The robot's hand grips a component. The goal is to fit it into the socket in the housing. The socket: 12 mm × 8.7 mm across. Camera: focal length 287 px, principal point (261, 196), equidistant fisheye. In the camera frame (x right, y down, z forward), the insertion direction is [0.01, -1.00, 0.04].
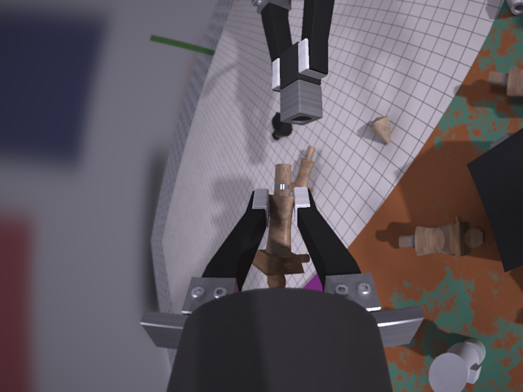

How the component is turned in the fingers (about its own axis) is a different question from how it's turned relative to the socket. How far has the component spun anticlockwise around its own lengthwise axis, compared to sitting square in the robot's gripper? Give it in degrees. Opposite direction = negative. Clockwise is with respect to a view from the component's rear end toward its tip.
-26

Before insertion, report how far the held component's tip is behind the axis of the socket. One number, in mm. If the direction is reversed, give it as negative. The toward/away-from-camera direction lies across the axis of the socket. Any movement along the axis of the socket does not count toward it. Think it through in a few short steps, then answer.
Tip at (283, 164), socket at (301, 119)
Gap along the axis ≈ 22.9 mm
Pushed straight in, it lands at (283, 124)
Its miss has a component of 5.2 px away from the viewer
Scale that way ≈ 0.52 px/mm
Offset = 5.2 / 0.52 = 10.0 mm
Final answer: 10.0

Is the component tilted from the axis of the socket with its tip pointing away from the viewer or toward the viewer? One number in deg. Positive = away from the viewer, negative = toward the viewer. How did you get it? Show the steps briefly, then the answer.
If it were straight, the component would be seen about 82° from end-on
It's seen about 85° from end-on
Its rear end leans 85 - 82 = 3° away from the viewer, so its tip points toward the viewer
Final answer: -3

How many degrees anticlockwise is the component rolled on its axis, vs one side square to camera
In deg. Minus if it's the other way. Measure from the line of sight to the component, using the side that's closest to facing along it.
-25

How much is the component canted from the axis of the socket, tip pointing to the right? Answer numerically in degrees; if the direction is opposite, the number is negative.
3
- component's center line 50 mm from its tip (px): (278, 253)
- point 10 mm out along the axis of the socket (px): (301, 137)
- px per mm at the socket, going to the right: 1.9
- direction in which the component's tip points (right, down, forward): [0.06, -1.00, -0.02]
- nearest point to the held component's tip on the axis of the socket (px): (301, 161)
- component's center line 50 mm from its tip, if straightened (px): (282, 254)
